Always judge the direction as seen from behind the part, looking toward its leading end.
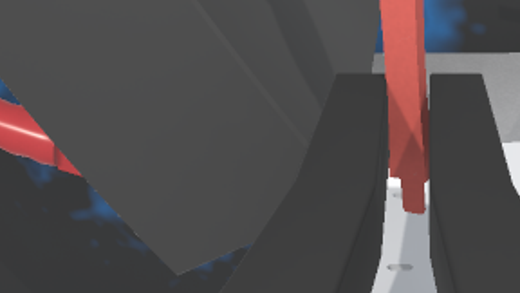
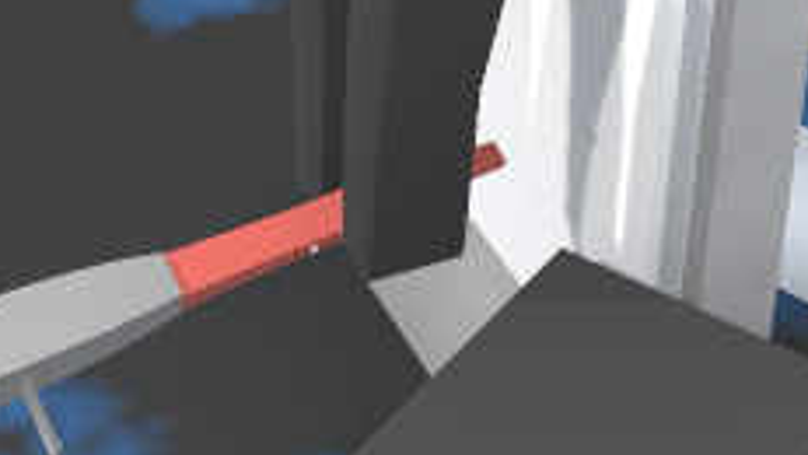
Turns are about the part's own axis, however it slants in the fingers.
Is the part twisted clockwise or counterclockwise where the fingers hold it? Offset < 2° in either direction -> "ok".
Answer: Clockwise
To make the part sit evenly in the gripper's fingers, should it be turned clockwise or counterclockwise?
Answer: Counterclockwise
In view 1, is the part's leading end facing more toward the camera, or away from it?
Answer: Away
